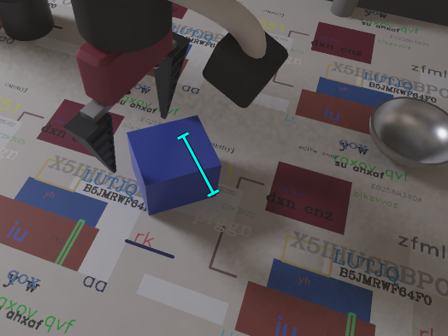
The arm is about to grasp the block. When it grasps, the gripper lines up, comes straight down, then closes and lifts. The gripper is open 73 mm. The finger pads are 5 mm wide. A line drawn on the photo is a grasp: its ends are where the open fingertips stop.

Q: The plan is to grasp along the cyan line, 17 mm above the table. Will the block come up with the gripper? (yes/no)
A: yes
